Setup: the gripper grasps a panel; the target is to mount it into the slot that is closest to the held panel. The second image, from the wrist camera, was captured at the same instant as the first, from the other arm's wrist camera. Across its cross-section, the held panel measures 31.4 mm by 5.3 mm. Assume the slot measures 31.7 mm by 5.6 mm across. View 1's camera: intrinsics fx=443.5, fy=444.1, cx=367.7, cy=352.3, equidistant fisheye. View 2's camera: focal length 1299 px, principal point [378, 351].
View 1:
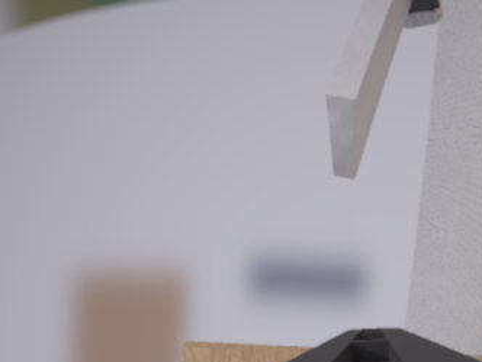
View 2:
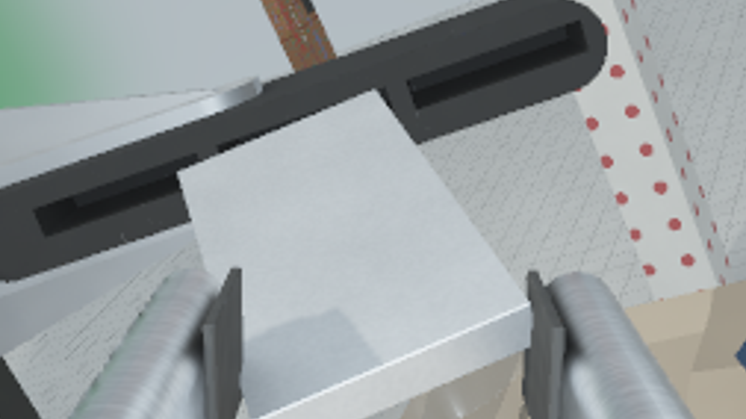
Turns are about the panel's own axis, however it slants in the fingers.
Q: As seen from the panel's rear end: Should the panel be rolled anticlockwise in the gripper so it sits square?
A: No
